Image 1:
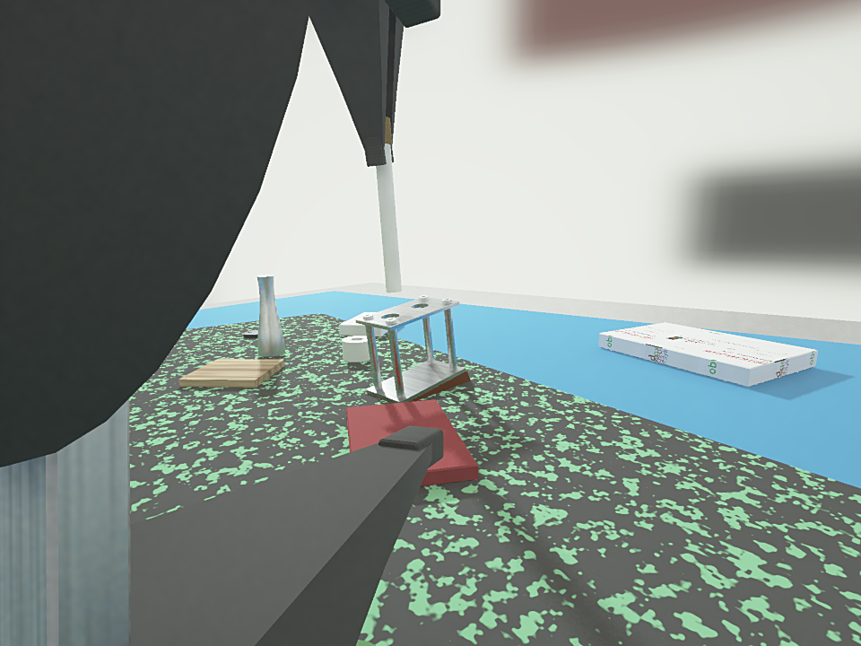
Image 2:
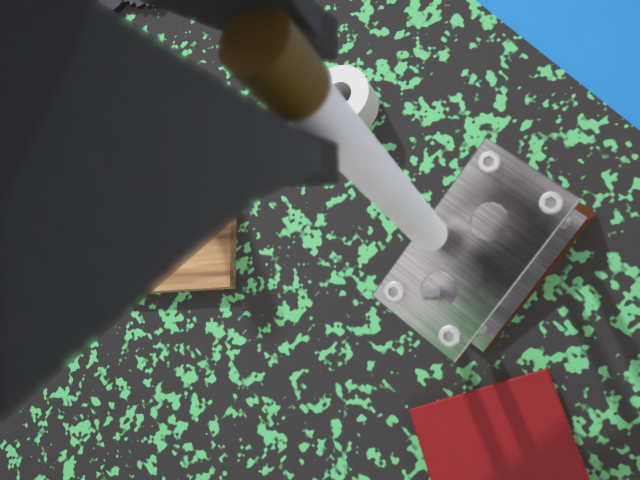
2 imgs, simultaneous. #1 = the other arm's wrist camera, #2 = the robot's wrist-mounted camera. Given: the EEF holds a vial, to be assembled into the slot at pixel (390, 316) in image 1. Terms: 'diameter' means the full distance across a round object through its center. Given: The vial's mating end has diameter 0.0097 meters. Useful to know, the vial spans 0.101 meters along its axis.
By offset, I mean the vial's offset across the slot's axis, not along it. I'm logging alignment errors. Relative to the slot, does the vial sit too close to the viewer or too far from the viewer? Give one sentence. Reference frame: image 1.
It sits too far from the viewer.

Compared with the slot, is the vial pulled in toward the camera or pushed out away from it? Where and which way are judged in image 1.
Pushed out

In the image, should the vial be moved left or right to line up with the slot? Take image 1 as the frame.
Left

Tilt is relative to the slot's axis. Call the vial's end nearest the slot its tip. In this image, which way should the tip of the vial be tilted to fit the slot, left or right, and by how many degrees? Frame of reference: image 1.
Right, 3 degrees

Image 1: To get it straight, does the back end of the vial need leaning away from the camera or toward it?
Toward the camera
